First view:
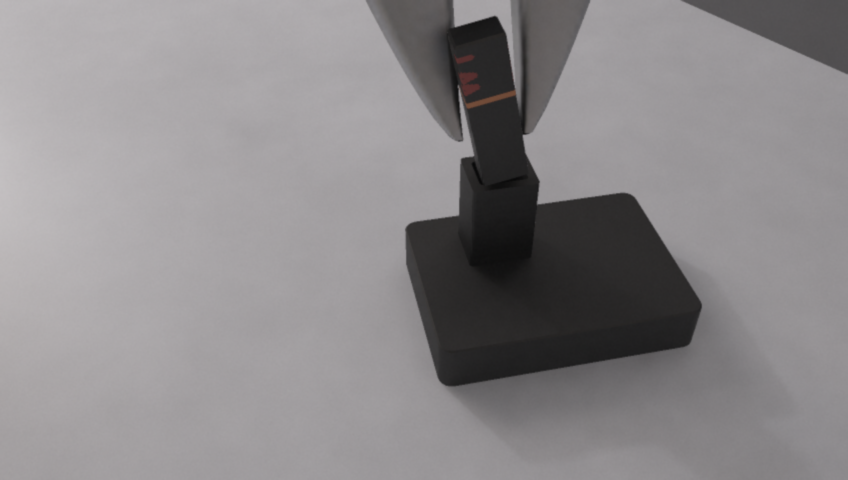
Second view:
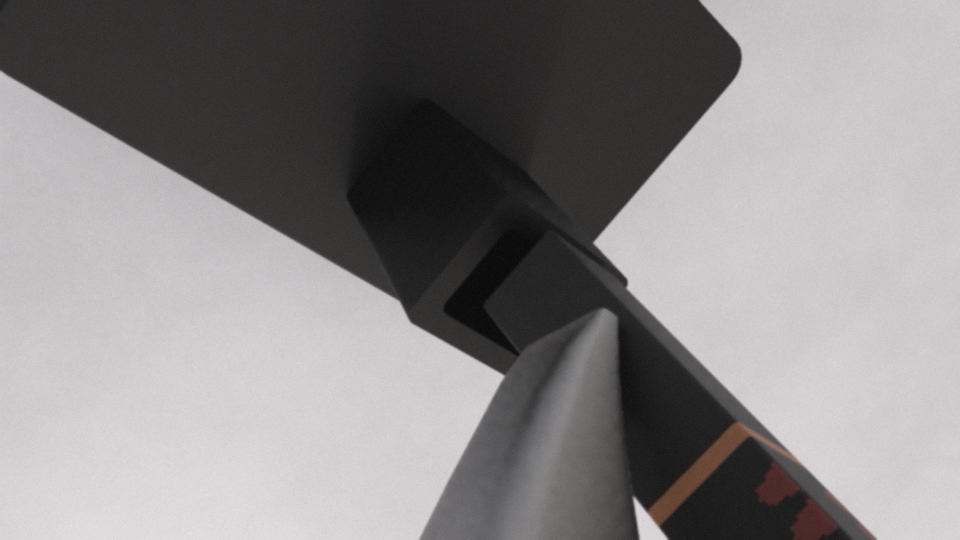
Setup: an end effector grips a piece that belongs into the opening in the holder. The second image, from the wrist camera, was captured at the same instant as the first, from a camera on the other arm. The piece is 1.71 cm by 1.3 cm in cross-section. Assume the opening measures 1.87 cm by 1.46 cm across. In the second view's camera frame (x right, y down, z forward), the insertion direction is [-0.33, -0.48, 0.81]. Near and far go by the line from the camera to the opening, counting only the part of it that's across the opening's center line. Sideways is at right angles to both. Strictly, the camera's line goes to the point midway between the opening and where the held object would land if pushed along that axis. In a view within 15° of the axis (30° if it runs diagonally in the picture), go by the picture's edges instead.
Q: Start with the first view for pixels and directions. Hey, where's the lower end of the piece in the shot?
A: [502, 170]

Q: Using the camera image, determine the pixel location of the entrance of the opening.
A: [499, 170]

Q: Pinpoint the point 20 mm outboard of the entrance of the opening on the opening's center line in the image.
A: [502, 125]

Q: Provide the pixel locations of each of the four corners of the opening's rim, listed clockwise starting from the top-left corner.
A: [470, 162], [517, 155], [529, 178], [480, 185]

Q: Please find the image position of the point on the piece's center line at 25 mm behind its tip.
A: [492, 116]

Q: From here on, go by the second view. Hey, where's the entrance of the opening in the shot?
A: [522, 299]

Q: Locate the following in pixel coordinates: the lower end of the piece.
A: [549, 288]

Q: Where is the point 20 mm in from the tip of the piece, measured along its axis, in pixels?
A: [638, 387]

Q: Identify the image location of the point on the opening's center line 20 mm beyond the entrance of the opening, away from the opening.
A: [585, 385]

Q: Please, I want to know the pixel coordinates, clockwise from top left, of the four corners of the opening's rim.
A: [510, 225], [601, 289], [533, 366], [438, 310]

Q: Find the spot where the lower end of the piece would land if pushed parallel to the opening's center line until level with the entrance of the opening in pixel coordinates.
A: [541, 278]

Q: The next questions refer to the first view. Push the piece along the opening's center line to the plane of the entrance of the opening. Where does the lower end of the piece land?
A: [502, 176]

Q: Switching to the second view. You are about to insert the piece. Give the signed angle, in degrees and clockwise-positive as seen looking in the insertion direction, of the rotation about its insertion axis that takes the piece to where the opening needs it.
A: -2°

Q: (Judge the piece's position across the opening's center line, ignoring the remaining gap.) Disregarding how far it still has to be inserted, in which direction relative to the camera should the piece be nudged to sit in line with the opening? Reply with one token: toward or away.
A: away

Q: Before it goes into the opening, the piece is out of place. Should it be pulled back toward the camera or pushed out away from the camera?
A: Pushed out

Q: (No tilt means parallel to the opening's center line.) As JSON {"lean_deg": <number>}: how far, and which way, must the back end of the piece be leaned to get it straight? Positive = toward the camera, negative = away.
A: {"lean_deg": 12}

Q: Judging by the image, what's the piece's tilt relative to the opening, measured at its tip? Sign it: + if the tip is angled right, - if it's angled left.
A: -3°

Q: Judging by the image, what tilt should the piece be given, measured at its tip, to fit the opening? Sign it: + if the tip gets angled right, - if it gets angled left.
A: 3°

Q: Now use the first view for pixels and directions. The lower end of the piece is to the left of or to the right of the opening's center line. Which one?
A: right

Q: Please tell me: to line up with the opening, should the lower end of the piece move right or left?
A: left
